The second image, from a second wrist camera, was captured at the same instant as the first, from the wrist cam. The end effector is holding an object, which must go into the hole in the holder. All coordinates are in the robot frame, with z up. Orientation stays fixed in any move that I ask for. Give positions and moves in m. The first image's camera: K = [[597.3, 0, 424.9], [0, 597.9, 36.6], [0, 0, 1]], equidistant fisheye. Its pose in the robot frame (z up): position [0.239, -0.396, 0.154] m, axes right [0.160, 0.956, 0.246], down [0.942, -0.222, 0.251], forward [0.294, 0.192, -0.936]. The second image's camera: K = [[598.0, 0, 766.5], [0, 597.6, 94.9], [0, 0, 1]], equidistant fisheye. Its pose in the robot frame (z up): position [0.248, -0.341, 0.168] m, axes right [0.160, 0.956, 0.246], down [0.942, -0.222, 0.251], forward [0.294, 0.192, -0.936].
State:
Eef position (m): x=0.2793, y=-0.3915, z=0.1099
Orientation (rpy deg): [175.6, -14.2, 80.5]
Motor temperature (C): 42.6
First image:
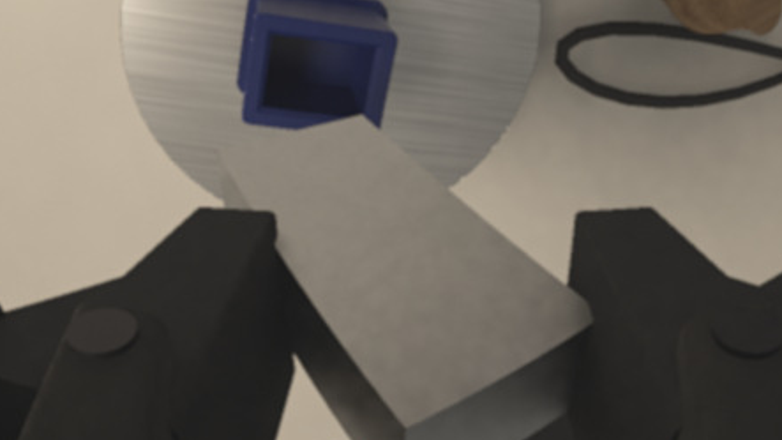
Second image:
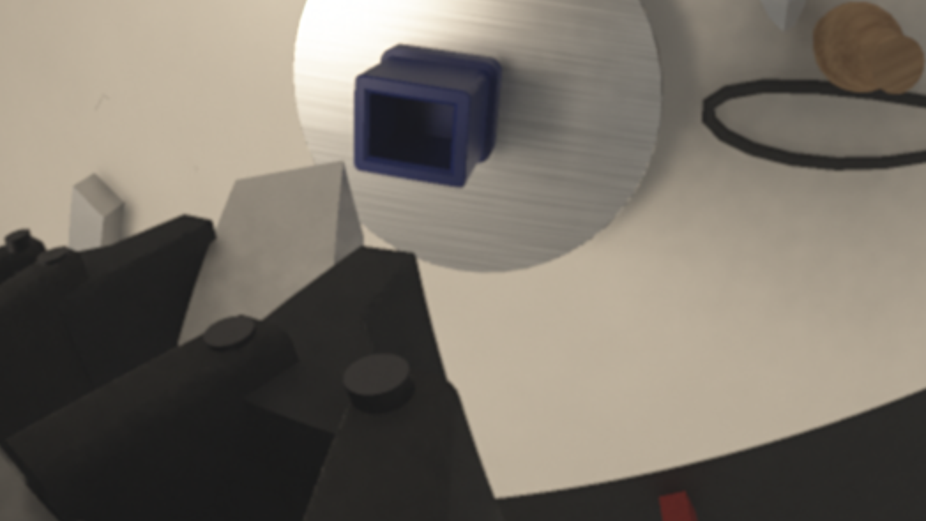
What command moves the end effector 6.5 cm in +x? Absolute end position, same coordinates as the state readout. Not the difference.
x=0.3443, y=-0.3915, z=0.1099
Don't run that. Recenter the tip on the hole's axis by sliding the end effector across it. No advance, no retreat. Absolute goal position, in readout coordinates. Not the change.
x=0.2812, y=-0.3853, z=0.1099
